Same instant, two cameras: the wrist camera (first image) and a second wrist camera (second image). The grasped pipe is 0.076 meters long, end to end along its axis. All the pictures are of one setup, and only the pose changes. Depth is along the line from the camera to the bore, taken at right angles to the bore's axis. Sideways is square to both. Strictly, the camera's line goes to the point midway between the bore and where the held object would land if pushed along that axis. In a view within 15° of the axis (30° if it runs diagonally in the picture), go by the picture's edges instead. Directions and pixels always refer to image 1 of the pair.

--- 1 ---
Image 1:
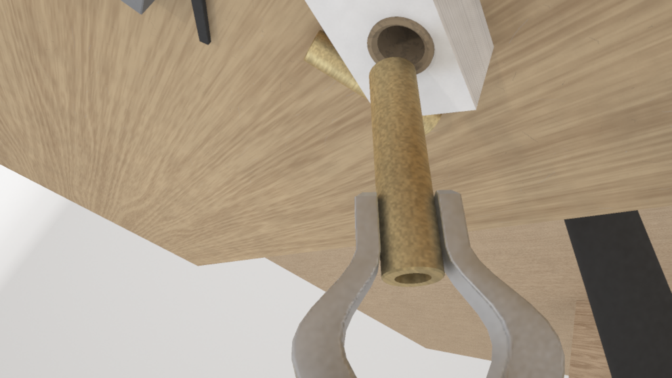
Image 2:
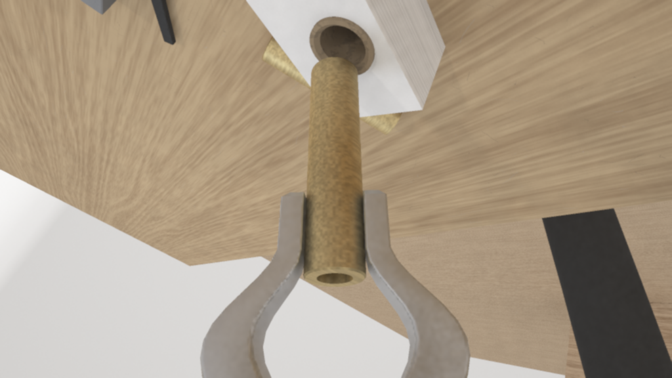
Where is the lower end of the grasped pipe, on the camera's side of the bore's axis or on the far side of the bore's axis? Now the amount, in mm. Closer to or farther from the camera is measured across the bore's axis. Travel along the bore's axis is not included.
far side, 5.4 mm
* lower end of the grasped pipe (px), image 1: [392, 75]
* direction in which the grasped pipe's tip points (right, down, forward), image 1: [0.00, -0.87, 0.49]
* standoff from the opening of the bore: 7.3 mm

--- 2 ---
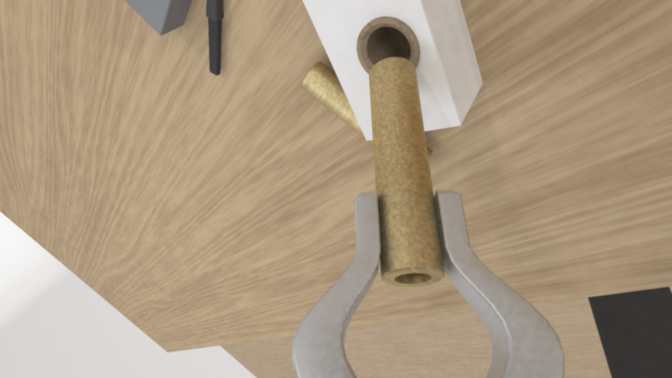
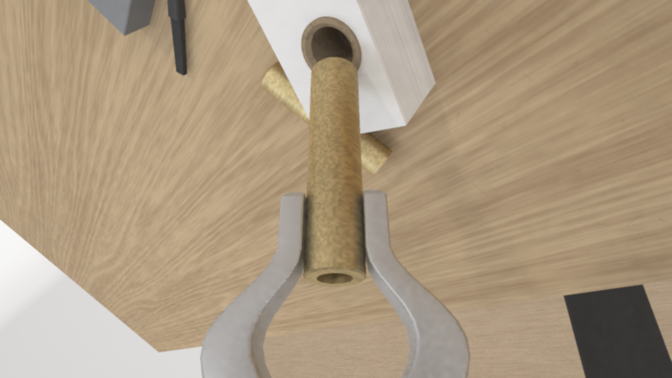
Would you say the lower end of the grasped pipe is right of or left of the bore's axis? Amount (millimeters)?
right, 7.3 mm
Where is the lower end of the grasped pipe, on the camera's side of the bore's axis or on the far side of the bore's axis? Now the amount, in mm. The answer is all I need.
far side, 1.2 mm
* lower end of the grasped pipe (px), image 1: [392, 75]
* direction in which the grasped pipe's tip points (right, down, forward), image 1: [0.00, -0.87, 0.49]
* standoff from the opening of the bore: 6.0 mm

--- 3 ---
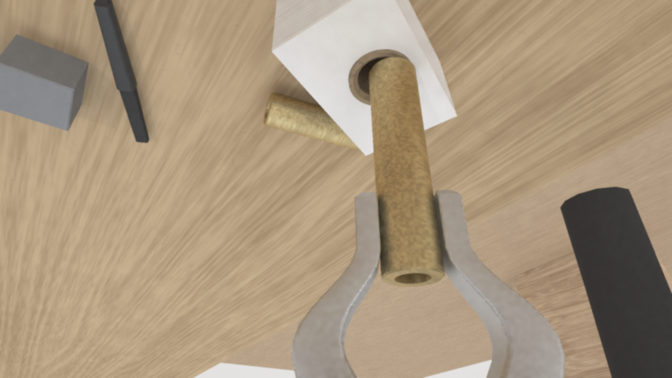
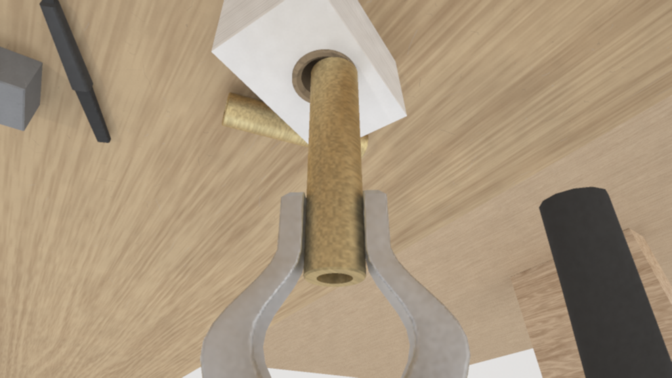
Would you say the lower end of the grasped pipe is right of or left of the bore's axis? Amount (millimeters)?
right, 4.2 mm
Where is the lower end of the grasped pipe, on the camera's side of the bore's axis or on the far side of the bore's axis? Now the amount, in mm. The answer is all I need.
camera's side, 2.4 mm
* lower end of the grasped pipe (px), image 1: [392, 75]
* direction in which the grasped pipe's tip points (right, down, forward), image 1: [0.00, -0.87, 0.49]
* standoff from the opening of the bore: 1.2 mm

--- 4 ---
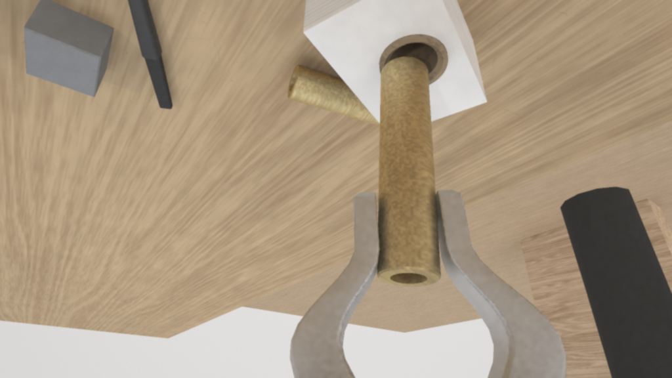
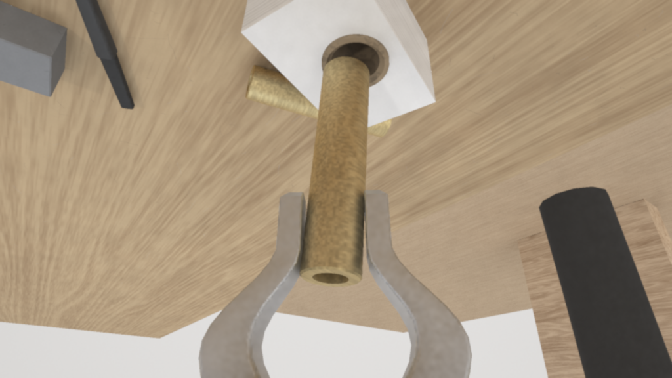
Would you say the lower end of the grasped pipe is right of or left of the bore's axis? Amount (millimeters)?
left, 3.6 mm
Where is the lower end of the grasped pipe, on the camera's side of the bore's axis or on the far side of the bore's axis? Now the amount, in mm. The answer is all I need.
far side, 1.0 mm
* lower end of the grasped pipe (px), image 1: [404, 75]
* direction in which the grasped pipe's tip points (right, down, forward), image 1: [0.07, -0.87, 0.49]
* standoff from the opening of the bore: 2.9 mm

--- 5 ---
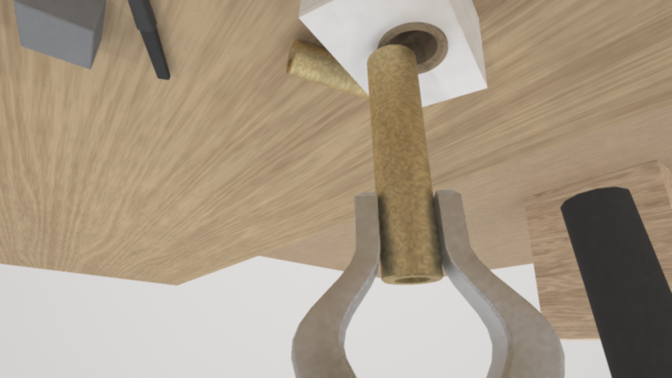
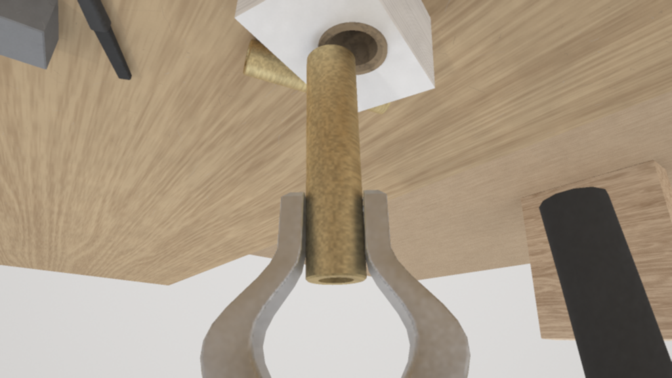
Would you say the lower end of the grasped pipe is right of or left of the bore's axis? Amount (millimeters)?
left, 7.4 mm
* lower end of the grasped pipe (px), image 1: [391, 62]
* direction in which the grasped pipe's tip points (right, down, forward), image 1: [-0.02, -0.92, 0.38]
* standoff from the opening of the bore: 4.4 mm

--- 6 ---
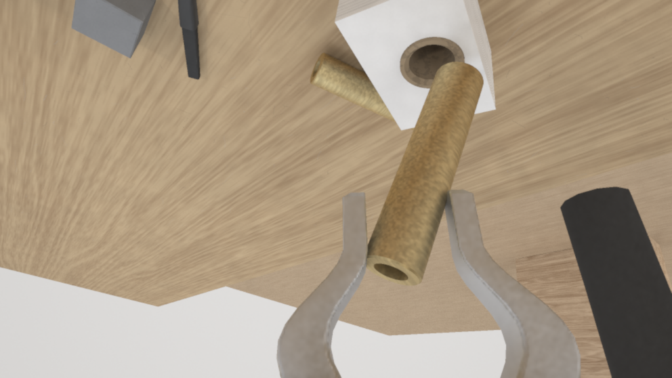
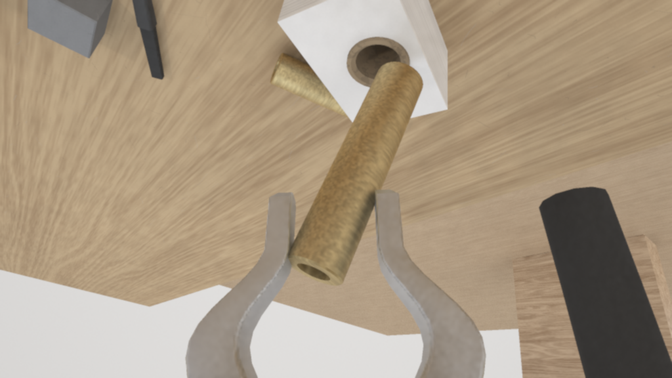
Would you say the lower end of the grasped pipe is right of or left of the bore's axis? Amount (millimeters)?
right, 9.9 mm
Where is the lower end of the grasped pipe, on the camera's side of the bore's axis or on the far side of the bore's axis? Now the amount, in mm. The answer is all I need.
camera's side, 5.0 mm
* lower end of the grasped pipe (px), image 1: [458, 81]
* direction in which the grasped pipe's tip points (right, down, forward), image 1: [0.38, -0.81, 0.44]
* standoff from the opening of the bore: 14.0 mm
